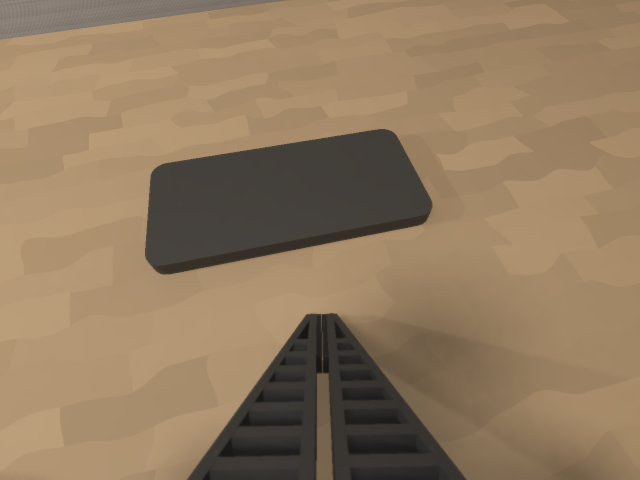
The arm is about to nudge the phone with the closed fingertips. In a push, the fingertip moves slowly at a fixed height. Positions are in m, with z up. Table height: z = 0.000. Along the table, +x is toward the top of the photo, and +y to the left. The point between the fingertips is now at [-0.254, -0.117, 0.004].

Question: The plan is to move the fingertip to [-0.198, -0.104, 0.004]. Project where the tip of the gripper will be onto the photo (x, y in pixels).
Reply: [295, 211]

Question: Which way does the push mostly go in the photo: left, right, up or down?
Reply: up

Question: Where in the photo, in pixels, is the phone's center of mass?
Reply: [287, 192]

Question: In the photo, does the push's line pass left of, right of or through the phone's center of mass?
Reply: Through it

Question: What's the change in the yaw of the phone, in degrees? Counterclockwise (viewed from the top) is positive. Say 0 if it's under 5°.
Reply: 0

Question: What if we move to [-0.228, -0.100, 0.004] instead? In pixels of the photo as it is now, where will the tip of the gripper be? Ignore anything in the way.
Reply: [282, 265]

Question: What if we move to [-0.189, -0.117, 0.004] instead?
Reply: [321, 198]

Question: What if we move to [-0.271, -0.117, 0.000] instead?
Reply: [321, 367]
